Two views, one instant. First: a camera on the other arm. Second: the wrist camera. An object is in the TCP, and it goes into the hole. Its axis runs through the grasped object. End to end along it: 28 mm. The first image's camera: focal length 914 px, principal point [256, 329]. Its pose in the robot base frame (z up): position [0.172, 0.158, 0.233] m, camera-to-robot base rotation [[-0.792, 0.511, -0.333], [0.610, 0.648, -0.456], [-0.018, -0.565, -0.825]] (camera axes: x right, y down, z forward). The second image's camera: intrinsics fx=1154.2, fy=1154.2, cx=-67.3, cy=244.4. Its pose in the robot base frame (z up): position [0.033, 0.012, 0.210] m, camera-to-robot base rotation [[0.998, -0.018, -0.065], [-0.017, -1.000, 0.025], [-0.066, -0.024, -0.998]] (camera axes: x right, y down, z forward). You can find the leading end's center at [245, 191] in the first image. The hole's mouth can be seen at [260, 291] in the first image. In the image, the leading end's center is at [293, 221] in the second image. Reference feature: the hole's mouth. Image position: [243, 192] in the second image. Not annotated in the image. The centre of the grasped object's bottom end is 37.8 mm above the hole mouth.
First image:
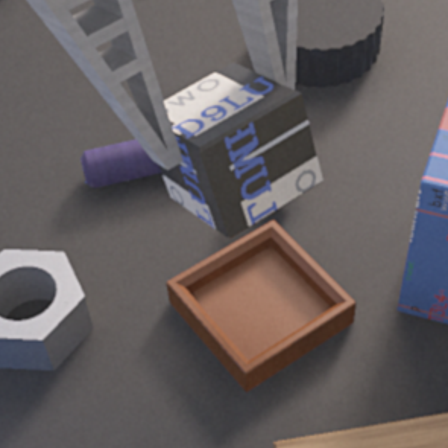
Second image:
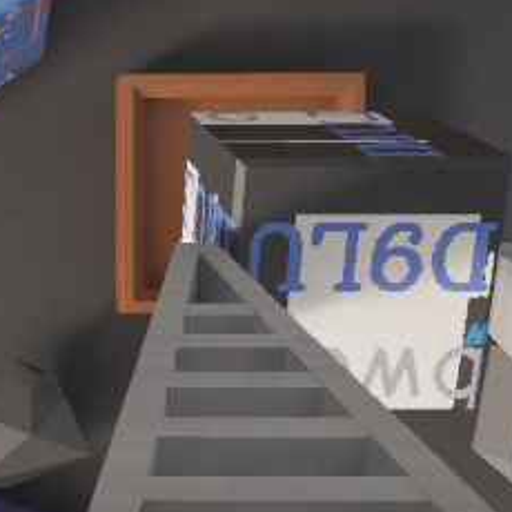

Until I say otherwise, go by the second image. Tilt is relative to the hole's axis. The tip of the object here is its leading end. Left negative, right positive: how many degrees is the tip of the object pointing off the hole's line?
-3°
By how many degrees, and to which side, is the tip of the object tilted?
3° to the left
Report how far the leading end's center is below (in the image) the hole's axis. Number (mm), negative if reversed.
+6.7
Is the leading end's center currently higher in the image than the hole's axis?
No
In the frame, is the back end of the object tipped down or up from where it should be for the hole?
down
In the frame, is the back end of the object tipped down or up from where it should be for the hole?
down
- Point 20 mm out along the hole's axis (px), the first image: [259, 249]
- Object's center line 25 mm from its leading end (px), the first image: [220, 111]
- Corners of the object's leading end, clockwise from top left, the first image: [176, 199], [259, 149], [319, 183], [230, 238]
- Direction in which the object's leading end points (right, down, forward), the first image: [0.25, 0.72, 0.65]
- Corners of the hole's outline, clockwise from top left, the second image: [144, 95], [342, 94], [344, 290], [145, 289]
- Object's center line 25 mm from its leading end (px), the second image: [355, 282]
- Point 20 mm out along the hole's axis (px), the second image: [270, 183]
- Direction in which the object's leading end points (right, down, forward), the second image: [0.01, -0.30, 0.95]
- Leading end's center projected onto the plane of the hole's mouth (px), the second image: [239, 231]
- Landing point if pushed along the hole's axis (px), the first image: [249, 276]
